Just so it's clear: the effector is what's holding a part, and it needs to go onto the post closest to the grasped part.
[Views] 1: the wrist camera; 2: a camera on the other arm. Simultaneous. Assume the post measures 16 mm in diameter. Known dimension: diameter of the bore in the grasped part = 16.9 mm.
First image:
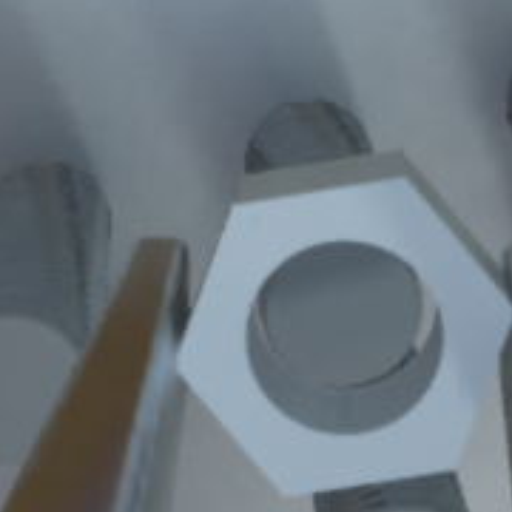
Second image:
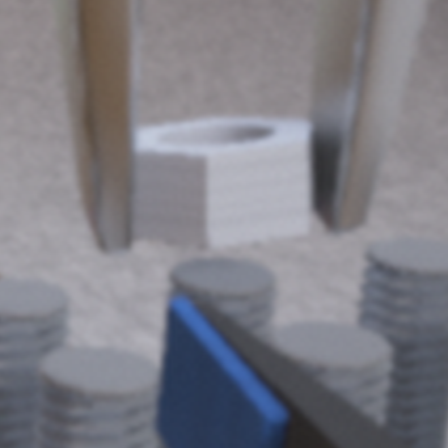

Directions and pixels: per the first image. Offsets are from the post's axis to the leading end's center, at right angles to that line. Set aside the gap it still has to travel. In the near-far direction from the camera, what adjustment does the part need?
Move it farther from the camera.
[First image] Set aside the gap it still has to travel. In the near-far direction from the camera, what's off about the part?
It's too near the camera.
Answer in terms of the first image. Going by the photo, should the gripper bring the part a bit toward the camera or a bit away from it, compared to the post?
A bit away from the camera, 3.5 mm.
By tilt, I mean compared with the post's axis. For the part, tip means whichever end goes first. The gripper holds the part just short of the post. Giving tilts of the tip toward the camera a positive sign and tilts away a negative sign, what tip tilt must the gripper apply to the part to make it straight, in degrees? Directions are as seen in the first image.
+6.2°
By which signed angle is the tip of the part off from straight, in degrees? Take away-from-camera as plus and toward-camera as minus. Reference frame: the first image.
+6.2°
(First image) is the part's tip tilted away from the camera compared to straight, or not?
yes
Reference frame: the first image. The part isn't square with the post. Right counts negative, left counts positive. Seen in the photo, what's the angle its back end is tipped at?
3.4°
